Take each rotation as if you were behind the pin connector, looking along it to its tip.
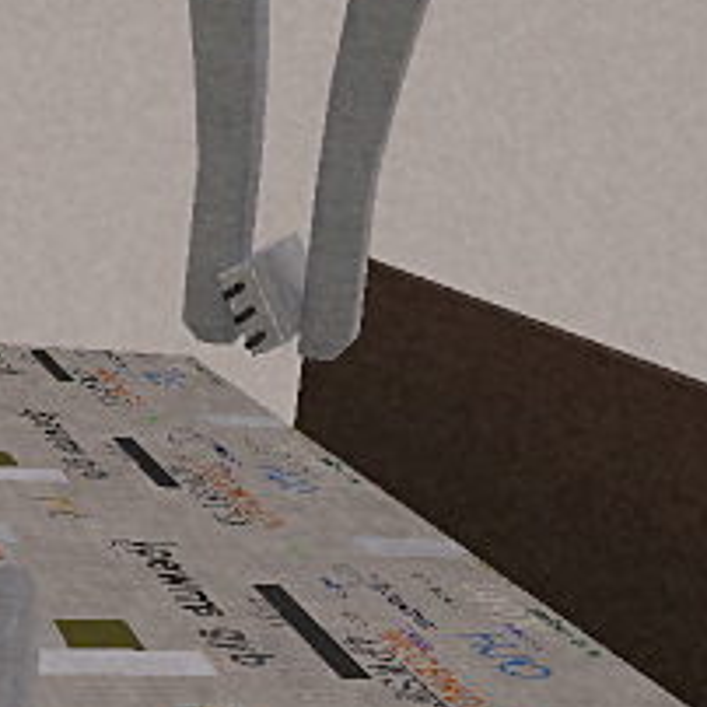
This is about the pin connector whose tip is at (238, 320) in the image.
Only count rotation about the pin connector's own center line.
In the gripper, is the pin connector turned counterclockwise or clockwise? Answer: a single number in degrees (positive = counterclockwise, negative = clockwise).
-30
